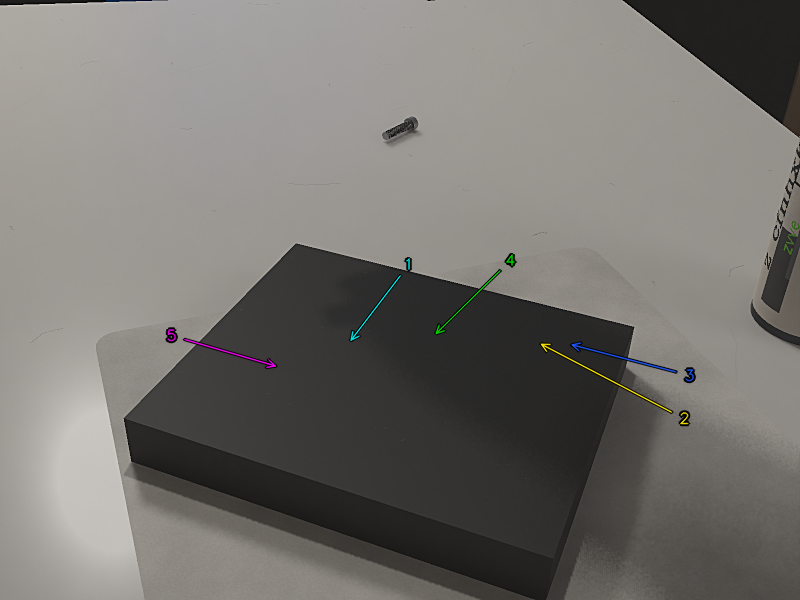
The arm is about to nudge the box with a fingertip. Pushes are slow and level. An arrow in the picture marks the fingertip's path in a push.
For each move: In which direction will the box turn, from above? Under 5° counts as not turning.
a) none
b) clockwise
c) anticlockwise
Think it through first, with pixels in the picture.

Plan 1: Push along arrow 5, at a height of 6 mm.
Center of mass: (397, 390)
Path: (184, 339) to (275, 365)
Looking along the push, its line passes 1 mm right of the center of mass.
That leaves almost no lever to turn it.
Answer: a
